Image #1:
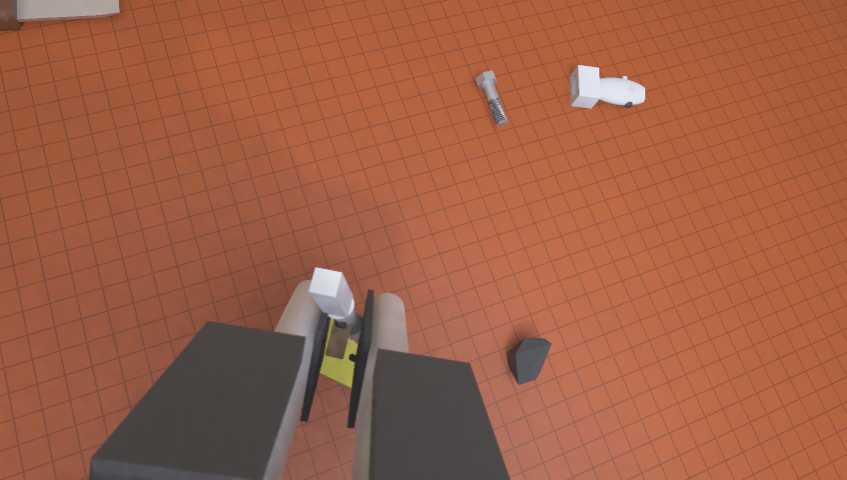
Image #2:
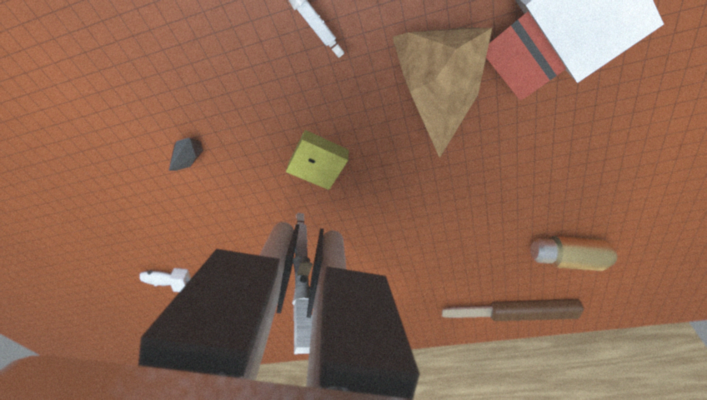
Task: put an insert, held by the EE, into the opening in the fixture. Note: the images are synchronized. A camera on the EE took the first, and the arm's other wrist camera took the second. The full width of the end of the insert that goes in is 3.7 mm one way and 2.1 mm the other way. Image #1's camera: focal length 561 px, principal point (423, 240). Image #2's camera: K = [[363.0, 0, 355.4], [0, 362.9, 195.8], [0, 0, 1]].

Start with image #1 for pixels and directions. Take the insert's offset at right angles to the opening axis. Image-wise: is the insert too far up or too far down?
Too far up
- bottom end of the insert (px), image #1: (360, 341)
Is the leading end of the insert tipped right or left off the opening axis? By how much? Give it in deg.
10 degrees right
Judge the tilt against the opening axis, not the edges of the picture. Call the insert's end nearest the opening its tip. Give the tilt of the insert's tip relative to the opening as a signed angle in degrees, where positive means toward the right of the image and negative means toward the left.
+10°
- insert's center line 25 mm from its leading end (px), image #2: (301, 255)
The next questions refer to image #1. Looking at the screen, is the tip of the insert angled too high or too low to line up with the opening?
Too low
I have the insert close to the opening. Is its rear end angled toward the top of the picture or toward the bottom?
Top
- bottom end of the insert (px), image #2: (300, 214)
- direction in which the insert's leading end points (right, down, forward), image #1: [0.01, 0.36, 0.93]
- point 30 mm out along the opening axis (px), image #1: (357, 351)
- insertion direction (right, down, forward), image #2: [0.04, -0.66, 0.75]
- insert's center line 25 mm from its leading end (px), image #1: (350, 324)
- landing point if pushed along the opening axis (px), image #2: (311, 163)
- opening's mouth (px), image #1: (354, 358)
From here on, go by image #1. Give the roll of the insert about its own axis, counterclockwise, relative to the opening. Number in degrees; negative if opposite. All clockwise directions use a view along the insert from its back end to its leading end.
+12
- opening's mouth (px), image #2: (311, 160)
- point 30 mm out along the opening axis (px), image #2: (304, 194)
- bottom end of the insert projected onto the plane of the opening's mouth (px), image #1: (355, 353)
